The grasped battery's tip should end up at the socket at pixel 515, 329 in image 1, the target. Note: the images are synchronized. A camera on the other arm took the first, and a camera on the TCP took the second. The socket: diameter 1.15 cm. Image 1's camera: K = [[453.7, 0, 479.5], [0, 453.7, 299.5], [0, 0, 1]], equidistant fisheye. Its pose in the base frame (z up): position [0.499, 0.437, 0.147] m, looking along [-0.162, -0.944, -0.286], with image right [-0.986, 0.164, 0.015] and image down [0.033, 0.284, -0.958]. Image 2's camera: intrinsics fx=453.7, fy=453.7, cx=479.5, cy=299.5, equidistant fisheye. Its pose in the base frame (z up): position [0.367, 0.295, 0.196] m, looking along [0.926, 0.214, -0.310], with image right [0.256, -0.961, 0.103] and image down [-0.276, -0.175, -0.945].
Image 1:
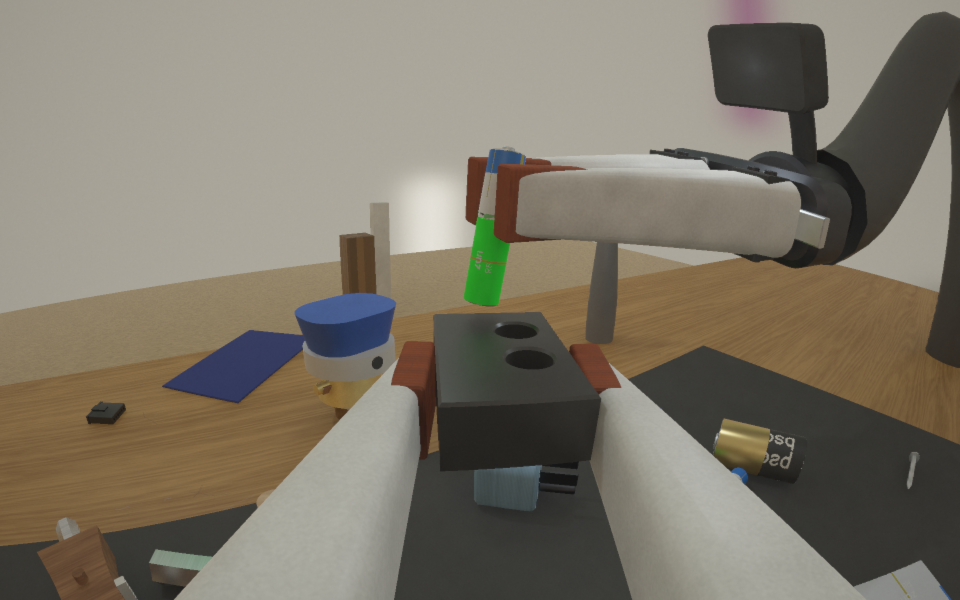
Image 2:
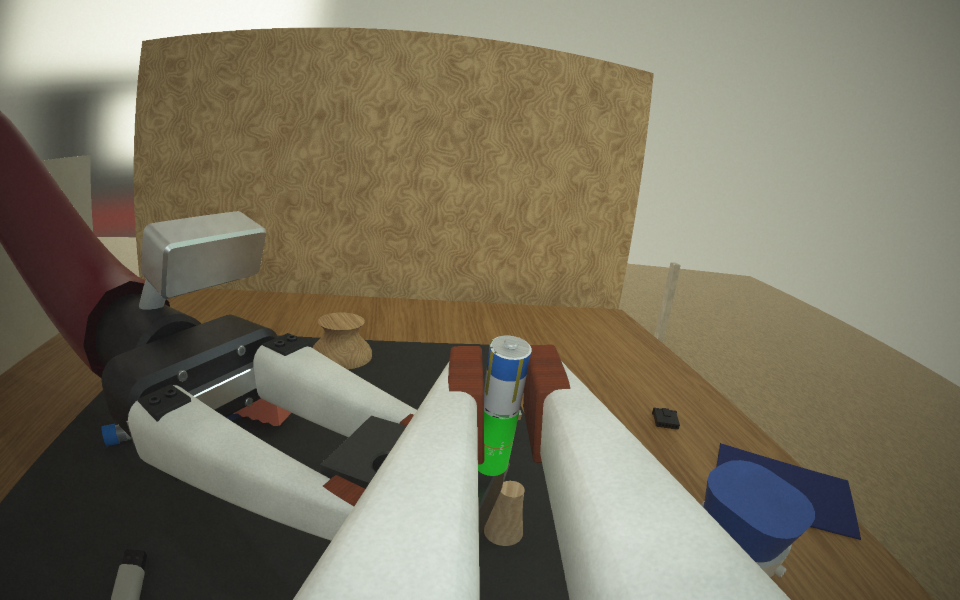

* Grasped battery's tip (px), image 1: (480, 301)
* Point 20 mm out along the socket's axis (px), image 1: (519, 257)
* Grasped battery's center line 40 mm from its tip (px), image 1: (505, 165)
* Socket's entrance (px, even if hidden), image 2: (442, 478)
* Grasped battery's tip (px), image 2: (490, 463)
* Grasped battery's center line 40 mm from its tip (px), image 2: (508, 359)
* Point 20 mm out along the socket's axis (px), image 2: (444, 425)
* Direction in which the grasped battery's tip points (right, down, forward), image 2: [-0.10, 0.88, 0.47]
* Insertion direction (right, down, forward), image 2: [-0.08, 0.95, 0.31]
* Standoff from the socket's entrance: 4.0 mm
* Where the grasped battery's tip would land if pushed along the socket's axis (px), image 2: (489, 473)
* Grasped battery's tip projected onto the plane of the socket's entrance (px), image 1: (480, 314)

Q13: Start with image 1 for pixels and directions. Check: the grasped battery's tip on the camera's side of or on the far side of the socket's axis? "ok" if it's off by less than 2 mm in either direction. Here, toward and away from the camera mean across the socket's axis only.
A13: Far side

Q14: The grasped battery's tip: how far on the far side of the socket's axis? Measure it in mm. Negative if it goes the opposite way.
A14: +10.9

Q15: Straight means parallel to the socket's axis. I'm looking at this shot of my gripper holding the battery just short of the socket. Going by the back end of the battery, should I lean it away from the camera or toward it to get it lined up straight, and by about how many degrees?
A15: Toward the camera, 6°

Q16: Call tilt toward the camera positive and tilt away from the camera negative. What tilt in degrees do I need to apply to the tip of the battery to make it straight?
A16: -6°

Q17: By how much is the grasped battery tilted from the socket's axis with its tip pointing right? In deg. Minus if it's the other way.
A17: -9

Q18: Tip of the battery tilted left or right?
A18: Left
